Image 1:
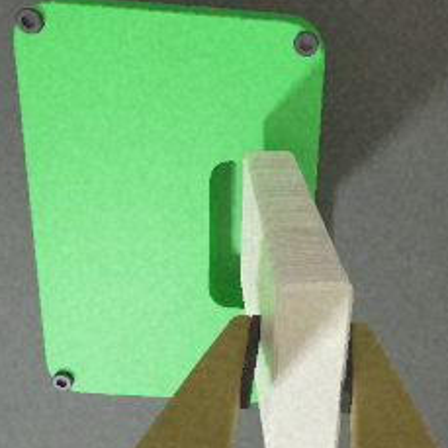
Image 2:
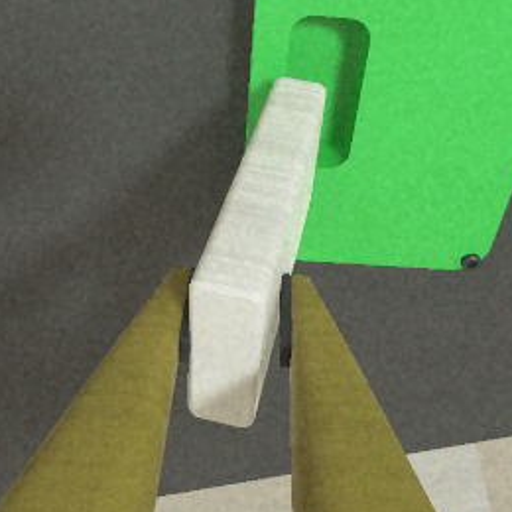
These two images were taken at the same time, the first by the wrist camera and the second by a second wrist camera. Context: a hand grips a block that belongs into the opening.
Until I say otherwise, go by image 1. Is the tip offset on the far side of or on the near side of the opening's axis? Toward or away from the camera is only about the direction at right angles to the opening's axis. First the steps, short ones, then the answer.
Image 1: tip at (266, 218), opening at (244, 238)
Image 2: tip at (293, 142), opening at (321, 98)
Let g be the gap along the axis, d the offset away from image 1's camera, and s the offset to the right in image 1
s ≈ 4.7 mm
In image 1 it looks -7.2 mm out along the axis: 0.45 g + 0.89 d - 0.02 s = -7.2
In image 2 it looks 11.9 mm out along the axis: 0.54 g - 0.78 d - 0.31 s = 11.9
Solving: g = 7.6 mm, d = -11.8 mm
Answer: near side
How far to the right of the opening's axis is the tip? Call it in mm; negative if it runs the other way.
+4.7
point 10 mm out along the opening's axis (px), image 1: (240, 253)
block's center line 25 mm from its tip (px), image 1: (276, 258)
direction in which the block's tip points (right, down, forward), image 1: [-0.21, -0.38, 0.90]
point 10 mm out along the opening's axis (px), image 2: (323, 117)
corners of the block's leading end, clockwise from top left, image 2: (278, 77), (323, 85), (307, 200), (267, 193)
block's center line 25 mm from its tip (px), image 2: (275, 198)
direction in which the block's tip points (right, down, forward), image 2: [0.19, -0.57, 0.80]
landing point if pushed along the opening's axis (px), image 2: (293, 127)
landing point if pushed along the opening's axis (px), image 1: (268, 208)
